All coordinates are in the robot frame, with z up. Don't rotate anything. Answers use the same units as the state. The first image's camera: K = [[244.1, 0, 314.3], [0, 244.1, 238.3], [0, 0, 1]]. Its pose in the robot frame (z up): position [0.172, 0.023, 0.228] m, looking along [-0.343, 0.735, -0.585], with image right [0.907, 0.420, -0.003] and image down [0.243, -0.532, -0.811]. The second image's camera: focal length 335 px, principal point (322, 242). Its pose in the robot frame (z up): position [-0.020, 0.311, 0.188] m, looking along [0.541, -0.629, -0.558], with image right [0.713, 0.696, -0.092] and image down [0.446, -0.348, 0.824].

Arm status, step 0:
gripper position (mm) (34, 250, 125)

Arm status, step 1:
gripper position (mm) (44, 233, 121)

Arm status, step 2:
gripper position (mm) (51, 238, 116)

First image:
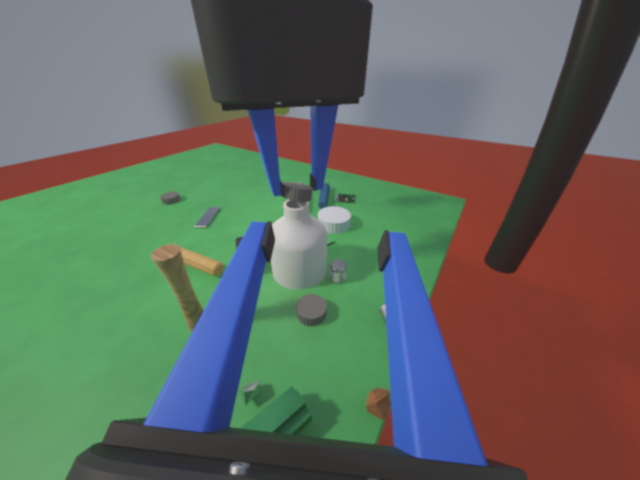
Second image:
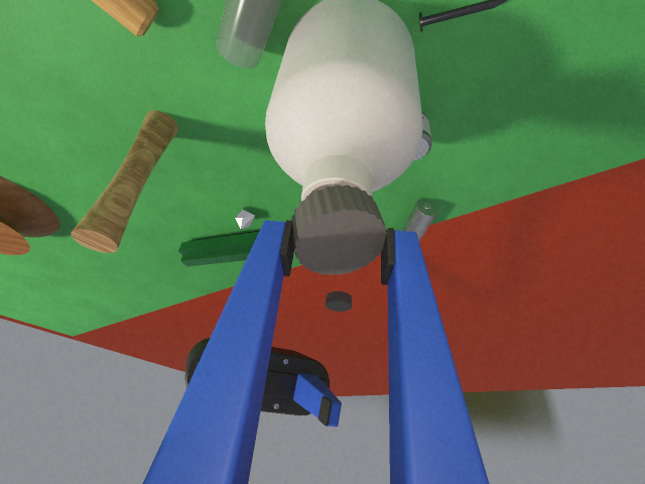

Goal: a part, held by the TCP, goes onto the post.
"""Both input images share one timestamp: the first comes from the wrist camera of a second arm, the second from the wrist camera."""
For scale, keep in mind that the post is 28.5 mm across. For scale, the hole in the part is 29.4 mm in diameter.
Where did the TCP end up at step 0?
(34, 250, 125)
